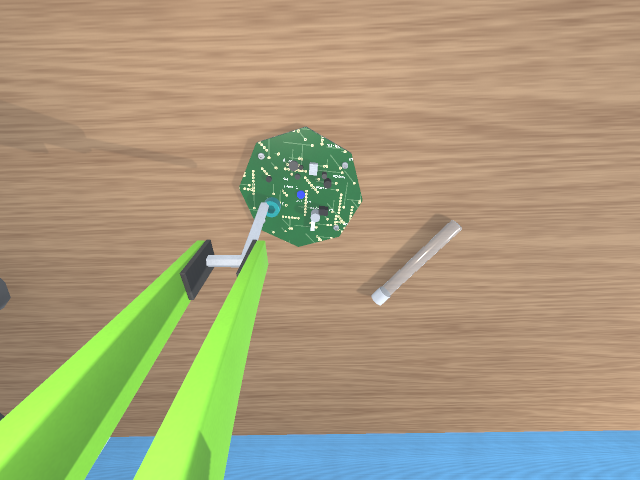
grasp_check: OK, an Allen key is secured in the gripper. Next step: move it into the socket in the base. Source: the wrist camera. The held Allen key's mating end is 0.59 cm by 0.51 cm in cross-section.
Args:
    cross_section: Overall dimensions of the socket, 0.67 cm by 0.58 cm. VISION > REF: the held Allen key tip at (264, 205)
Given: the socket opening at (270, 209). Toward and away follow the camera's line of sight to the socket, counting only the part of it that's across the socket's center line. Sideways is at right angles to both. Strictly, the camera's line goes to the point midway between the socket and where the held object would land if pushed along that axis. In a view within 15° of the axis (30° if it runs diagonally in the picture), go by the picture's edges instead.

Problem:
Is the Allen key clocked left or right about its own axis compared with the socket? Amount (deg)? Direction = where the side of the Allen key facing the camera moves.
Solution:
Hard to tell from this view: probably between 12 degrees left and 20 degrees right. A closer look or another angle would help.

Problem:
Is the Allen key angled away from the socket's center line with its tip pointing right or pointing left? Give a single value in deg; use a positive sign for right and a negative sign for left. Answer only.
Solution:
-4

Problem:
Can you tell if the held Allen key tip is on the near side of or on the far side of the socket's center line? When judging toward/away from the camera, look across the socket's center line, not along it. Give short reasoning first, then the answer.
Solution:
Tip at (264, 205), socket at (270, 209)
Gap along the axis ≈ 21.3 mm
Pushed straight in, it lands at (270, 193)
Its miss has a component of 14.3 px to the near side
Scale that way ≈ 1.33 px/mm
Offset = 14.3 / 1.33 = 10.8 mm
Answer: Near side

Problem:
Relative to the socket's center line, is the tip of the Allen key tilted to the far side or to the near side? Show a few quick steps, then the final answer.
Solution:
If it were straight, the Allen key would be seen about 26° from end-on
It's seen about 35° from end-on
Its back end leans 35 - 26 = 9° to the far side, so its tip points to the near side
Answer: Near side
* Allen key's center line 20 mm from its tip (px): (257, 225)
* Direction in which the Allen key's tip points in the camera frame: [0.01, -0.66, 0.76]
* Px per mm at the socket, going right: 1.5
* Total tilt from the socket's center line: 10 degrees
